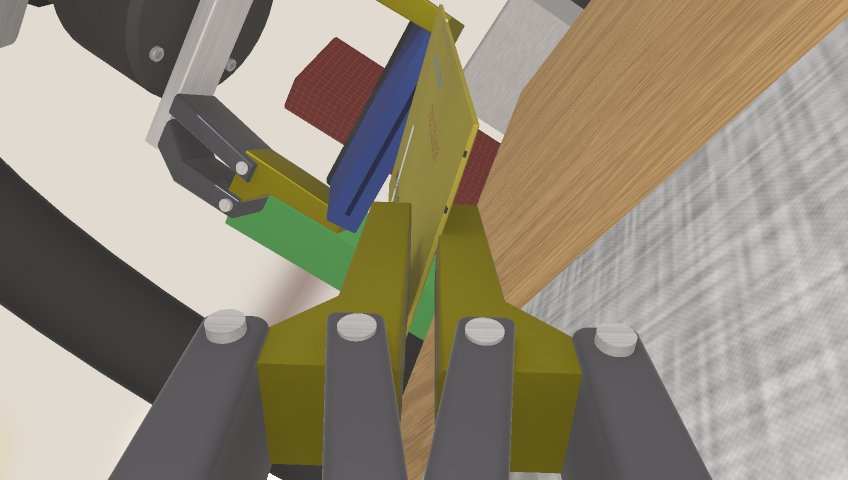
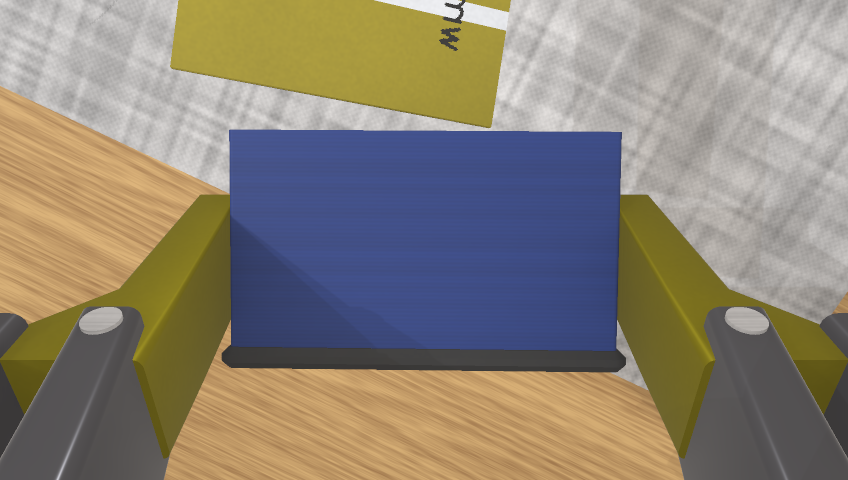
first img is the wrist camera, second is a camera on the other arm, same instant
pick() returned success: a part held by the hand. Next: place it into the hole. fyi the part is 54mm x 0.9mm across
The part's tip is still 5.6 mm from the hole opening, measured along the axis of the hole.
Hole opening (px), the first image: x=389, y=139
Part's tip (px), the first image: x=413, y=101
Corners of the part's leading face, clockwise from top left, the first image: x=438, y=9, x=441, y=10, x=393, y=180, x=390, y=180
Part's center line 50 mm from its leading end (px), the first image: x=418, y=179
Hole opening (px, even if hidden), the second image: x=424, y=134
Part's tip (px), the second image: x=340, y=100
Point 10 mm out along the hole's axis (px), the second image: x=425, y=74
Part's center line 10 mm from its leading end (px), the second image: x=348, y=40
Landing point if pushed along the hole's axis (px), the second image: x=340, y=133
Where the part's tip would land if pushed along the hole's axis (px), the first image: x=412, y=97
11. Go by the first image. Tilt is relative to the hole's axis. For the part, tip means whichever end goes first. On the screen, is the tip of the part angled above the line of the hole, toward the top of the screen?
Yes
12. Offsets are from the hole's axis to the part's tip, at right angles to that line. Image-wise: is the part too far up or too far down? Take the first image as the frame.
Too far up
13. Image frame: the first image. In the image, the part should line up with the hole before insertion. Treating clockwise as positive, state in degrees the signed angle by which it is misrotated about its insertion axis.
-15°
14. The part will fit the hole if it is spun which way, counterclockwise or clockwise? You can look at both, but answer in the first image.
clockwise
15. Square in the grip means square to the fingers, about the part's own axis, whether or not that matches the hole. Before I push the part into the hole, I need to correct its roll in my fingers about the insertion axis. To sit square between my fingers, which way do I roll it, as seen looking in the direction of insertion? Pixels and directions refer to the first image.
Counterclockwise
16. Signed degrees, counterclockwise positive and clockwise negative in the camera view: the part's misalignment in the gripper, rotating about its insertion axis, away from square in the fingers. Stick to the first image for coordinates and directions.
-14°
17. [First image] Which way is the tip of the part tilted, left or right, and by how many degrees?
Right, 4 degrees
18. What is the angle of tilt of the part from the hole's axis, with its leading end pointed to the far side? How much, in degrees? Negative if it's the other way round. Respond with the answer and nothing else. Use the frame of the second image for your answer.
1
